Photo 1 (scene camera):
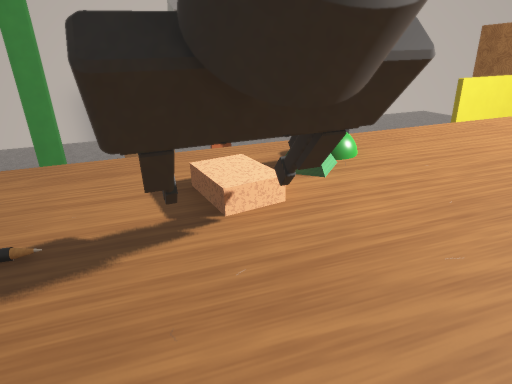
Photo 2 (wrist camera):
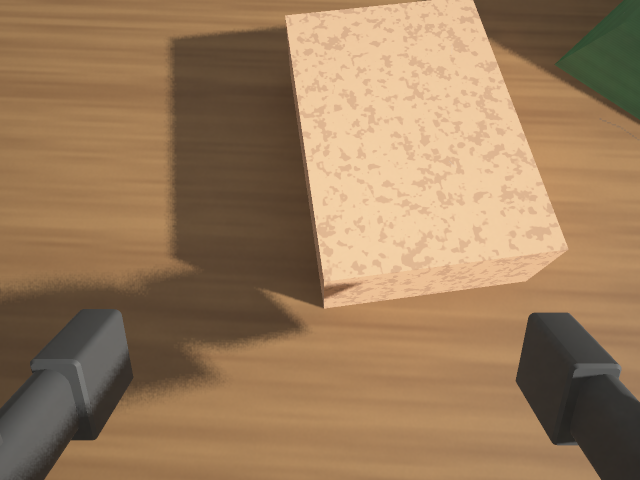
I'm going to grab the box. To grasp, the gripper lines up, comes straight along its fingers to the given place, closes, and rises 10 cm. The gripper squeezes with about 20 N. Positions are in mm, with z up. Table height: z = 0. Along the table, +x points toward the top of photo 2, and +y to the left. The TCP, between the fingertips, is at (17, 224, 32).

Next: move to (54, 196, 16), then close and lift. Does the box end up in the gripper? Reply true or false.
true

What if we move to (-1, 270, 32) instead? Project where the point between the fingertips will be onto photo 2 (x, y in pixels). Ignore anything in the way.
(61, 452)

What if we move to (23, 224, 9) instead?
(323, 340)

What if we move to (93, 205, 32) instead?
(397, 46)

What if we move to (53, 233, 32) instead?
(281, 182)

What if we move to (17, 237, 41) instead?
(252, 338)
